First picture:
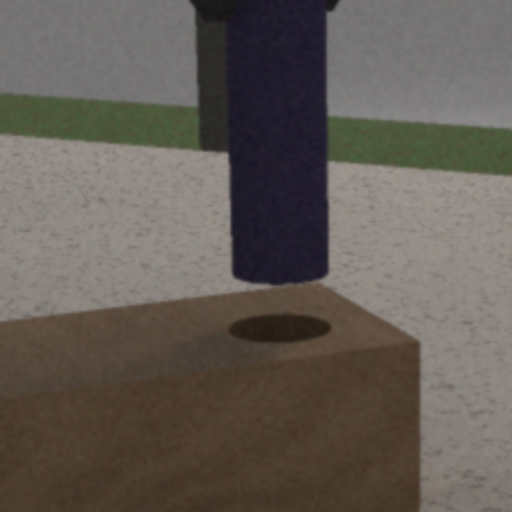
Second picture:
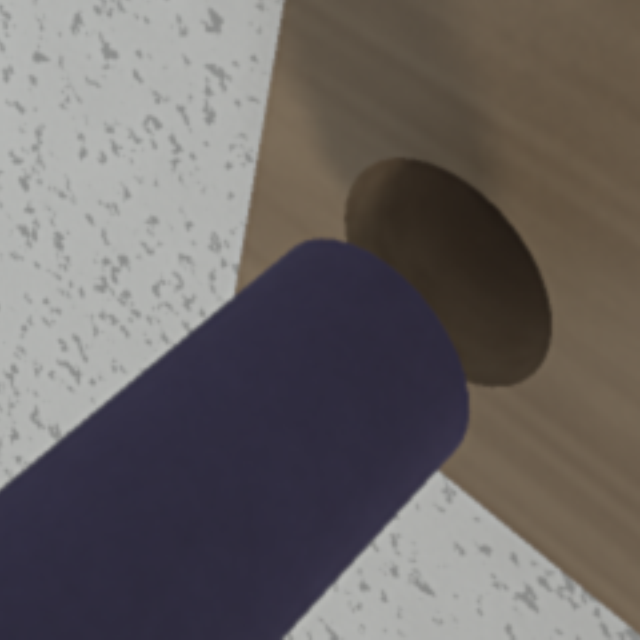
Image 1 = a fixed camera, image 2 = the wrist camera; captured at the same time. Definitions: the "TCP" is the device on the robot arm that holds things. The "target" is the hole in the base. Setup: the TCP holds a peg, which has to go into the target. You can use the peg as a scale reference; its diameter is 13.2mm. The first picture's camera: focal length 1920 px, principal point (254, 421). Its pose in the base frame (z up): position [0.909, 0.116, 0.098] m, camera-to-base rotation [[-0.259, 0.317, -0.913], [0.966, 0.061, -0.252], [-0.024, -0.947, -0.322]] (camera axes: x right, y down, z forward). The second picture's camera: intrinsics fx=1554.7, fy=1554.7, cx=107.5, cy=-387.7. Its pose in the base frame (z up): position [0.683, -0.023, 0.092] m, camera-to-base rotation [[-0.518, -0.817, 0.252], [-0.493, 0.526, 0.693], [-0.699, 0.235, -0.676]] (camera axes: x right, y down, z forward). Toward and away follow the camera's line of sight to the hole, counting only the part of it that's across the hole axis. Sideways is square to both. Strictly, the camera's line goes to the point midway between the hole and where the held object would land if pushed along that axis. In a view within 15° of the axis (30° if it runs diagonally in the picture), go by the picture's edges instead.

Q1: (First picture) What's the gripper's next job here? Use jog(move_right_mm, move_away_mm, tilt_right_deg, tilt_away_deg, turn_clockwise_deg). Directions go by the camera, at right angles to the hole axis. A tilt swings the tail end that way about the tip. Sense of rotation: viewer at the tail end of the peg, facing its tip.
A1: jog(-0.3, -0.3, 0, 0, 0)

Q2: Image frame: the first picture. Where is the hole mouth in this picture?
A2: (279, 328)

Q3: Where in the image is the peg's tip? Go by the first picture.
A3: (280, 272)

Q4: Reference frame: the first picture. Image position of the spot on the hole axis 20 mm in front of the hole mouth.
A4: (276, 184)

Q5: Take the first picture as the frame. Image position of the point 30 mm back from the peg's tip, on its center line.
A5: (276, 49)

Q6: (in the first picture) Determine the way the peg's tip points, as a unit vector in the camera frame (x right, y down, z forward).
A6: [0.02, 0.95, 0.32]

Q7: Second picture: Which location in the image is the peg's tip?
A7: (367, 350)

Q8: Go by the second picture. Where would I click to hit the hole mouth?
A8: (442, 271)

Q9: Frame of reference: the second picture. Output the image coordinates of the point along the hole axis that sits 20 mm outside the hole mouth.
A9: (224, 477)

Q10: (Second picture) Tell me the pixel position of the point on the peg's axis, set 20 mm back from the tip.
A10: (118, 585)

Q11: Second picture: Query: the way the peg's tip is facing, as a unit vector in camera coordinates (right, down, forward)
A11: [0.70, -0.24, 0.67]

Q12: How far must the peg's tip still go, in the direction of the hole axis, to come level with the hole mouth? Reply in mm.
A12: 8 mm

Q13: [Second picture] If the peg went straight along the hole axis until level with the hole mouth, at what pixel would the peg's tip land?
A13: (443, 277)

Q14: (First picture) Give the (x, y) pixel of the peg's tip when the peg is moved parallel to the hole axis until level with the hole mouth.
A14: (281, 327)
